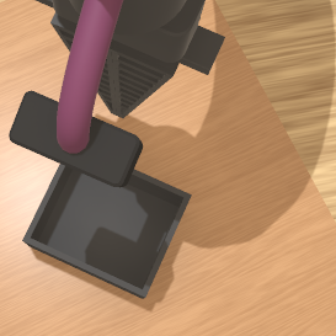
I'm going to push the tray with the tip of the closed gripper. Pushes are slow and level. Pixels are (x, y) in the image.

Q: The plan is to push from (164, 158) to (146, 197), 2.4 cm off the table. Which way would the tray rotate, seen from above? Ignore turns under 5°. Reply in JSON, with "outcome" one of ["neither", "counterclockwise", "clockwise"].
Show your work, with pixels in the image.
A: In the image, it goes mostly down.
The center of mass is at (107, 223).
The push's line passes right of the center of mass.
Pushing down, right of the center of mass, turns it clockwise.
Answer: {"outcome": "clockwise"}
